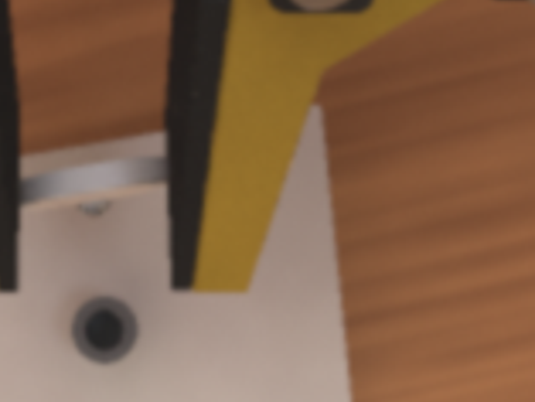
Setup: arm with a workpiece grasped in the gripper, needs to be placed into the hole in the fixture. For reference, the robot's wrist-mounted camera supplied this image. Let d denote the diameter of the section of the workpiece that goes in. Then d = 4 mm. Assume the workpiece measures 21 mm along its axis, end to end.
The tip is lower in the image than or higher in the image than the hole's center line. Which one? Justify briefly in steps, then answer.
Tip at [93, 197], hole at [104, 330]
Gap along the axis ≈ 11.5 mm
Pushed straight in, it lands at [97, 208]
Its miss has a component of 122.3 px toward the top of the picture
Scale that way ≈ 8.35 px/mm
Offset = 122.3 / 8.35 = 14.6 mm
Final answer: higher

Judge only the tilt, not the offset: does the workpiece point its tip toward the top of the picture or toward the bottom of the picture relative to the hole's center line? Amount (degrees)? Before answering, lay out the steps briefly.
Tip at [93, 197]
20 mm back along its center line: [93, 179]
If it were straight, that would be at [85, 174]
The difference has a component of 4.7 px toward the bottom of the picture
At about 11.22 px/mm, that's 4.7 / 11.22 = 0.4 mm
Its rear end leans asin(0.4 / 20) = 1° that way, so its tip points toward the top of the picture
Final answer: up, 1°

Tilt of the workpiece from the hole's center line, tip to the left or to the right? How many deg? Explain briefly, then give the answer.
Tip at [93, 197]
20 mm back along its center line: [93, 179]
If it were straight, that would be at [85, 174]
The difference has a component of 7.7 px to the right
At about 10.53 px/mm, that's 7.7 / 10.53 = 0.7 mm
Its rear end leans asin(0.7 / 20) = 2° that way, so its tip points to the left
Final answer: left, 2°

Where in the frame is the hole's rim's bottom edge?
[104, 350]

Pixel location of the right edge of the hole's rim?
[123, 330]

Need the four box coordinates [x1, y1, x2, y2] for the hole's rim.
[85, 310, 123, 350]

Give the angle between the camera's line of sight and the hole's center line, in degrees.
2°

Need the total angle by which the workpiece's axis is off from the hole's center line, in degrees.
2°
